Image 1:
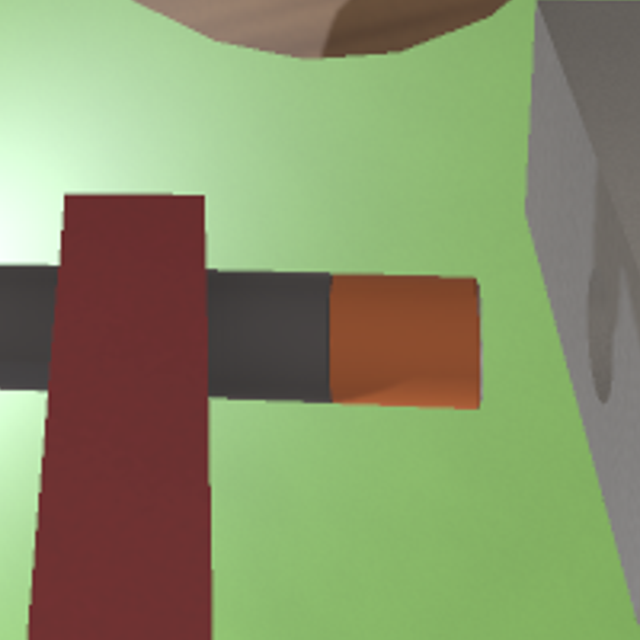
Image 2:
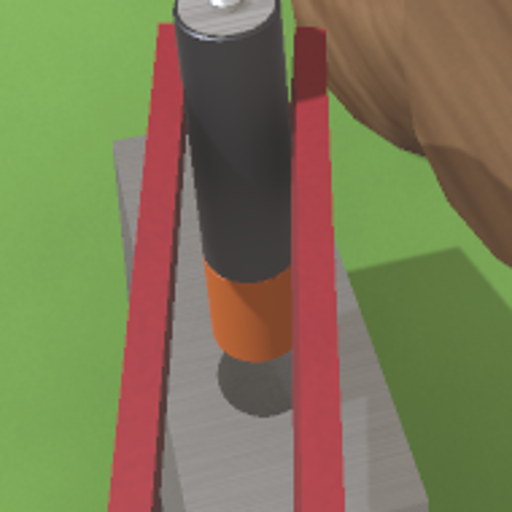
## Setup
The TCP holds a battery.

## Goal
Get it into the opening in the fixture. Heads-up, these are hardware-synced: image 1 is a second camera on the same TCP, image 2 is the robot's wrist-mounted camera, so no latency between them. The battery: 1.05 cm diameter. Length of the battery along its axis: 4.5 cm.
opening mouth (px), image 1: (599, 334)
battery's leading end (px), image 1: (480, 342)
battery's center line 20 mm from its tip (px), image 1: (239, 334)
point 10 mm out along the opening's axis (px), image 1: (476, 331)
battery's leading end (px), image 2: (259, 323)
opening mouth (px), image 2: (264, 372)
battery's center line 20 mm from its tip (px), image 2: (245, 188)
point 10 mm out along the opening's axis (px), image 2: (263, 315)
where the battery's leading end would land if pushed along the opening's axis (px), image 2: (260, 379)
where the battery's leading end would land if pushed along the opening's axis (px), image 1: (600, 345)

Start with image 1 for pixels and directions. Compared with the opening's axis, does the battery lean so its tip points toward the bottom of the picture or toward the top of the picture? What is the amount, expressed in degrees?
down, 1 degree

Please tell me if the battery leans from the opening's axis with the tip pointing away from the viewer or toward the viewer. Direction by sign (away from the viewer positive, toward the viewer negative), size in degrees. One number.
-5

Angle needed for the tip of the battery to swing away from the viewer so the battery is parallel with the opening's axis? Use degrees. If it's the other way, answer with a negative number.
5
